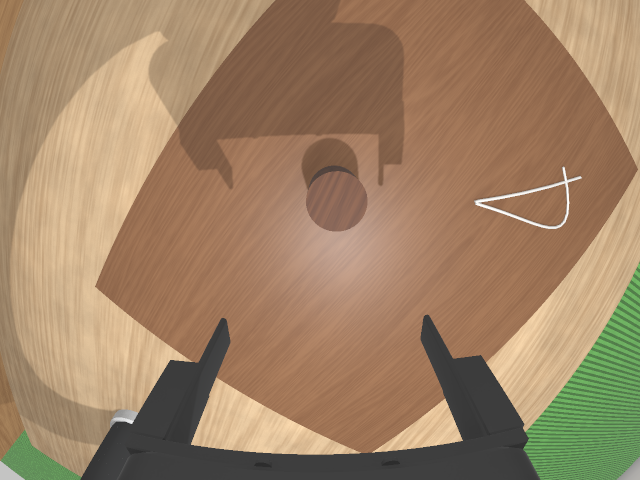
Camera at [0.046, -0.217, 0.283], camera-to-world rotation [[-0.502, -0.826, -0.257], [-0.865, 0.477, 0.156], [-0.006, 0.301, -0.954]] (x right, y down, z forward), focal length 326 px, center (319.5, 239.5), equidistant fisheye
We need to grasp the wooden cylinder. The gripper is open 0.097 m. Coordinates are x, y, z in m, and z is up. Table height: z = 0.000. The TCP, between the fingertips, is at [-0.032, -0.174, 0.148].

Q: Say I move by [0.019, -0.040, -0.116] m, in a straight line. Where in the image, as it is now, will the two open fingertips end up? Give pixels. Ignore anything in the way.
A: [294, 209] and [415, 208]

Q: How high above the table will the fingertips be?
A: 0.032 m

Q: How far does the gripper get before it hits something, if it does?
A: All the way
